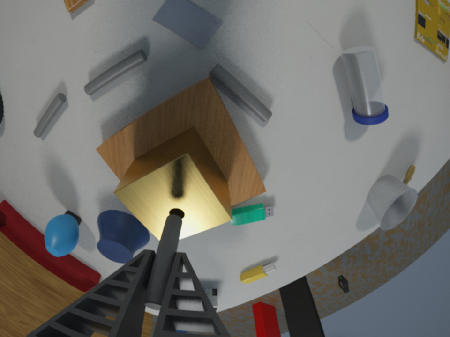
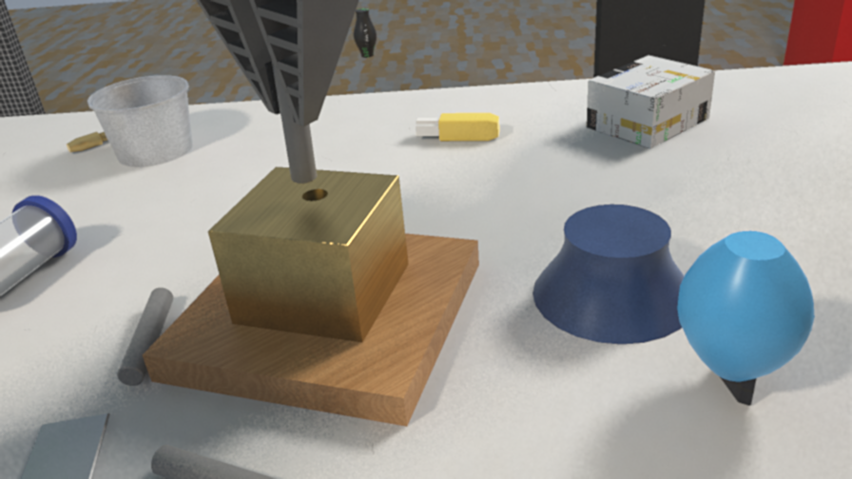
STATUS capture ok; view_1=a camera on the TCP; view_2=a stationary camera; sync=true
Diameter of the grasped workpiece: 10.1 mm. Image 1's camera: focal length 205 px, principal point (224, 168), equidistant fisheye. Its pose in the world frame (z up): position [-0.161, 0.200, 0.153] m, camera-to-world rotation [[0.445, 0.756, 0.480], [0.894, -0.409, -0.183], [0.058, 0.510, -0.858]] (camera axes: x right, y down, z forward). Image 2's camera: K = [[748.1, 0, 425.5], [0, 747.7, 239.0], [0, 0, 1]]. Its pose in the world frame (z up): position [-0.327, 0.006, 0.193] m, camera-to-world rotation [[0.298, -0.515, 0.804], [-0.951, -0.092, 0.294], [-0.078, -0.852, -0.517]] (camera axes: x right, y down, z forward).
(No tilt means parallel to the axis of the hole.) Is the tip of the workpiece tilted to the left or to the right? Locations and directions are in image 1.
The tip is tilted to the right.

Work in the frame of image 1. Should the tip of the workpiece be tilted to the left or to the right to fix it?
The tip should be tilted to the left.

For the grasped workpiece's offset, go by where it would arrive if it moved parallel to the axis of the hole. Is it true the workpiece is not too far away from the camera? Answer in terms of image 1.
Yes

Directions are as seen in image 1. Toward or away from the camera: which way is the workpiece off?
Toward the camera
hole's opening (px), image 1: (176, 214)
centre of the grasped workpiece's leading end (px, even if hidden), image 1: (174, 219)
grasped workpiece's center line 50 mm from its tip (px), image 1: (156, 297)
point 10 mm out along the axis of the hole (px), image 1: (174, 225)
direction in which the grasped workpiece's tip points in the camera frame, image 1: [-0.01, -0.51, 0.86]
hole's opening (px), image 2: (314, 194)
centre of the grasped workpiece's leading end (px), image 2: (304, 178)
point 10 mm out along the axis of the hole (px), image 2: (311, 172)
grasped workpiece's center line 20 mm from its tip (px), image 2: (297, 131)
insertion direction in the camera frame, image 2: [0.08, 0.85, 0.52]
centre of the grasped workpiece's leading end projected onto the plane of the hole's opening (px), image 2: (307, 198)
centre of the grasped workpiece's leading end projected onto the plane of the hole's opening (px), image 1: (176, 210)

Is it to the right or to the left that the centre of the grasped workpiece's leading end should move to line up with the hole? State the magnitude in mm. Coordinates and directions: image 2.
right, 3 mm
